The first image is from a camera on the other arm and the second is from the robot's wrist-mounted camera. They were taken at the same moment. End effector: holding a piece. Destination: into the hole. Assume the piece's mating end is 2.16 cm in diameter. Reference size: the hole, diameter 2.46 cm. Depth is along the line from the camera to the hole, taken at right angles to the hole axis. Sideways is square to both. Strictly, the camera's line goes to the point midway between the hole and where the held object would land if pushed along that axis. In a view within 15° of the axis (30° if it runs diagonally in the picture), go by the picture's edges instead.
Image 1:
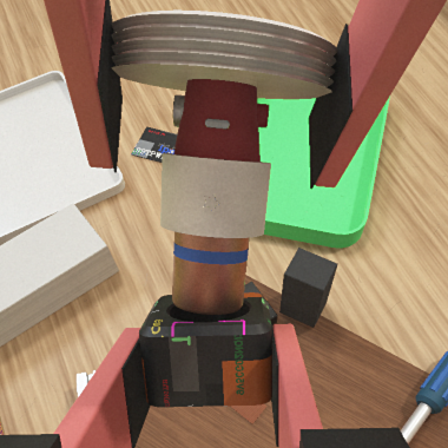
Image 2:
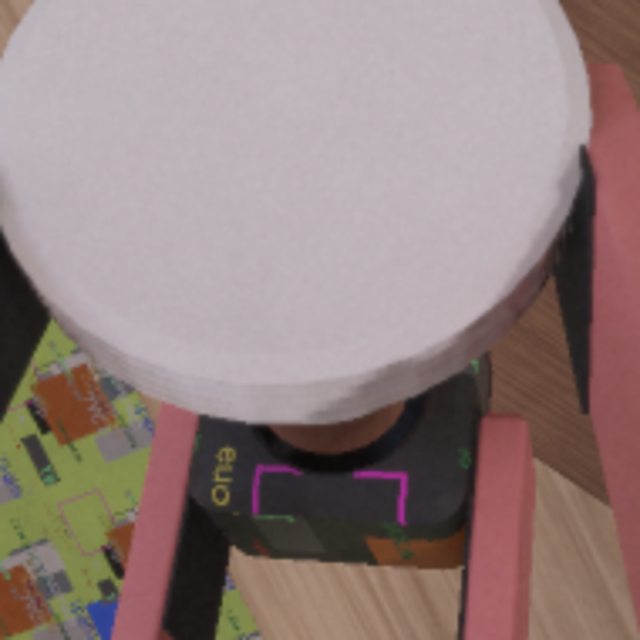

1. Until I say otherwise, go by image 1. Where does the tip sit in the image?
[207, 303]
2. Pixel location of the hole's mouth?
[209, 307]
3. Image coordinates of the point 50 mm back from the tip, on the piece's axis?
[219, 124]
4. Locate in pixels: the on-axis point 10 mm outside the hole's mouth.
[207, 275]
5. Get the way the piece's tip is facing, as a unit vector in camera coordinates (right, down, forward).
[-0.09, 0.93, 0.37]
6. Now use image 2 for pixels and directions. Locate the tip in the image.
[332, 378]
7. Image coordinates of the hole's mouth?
[337, 382]
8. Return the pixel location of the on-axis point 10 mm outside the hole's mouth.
[323, 353]
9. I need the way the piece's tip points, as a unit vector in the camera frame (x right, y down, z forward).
[0.02, 0.55, 0.83]
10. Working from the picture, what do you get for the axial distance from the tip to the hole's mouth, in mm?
1.3 mm
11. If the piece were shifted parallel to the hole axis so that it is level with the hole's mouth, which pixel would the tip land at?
[333, 382]
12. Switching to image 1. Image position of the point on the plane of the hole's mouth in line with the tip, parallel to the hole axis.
[207, 307]
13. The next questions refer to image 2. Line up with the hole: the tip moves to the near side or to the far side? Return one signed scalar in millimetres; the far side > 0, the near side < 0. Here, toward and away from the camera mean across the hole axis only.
-0.3
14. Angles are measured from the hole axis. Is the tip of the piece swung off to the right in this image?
No.
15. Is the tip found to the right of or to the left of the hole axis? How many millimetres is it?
left, 0.4 mm
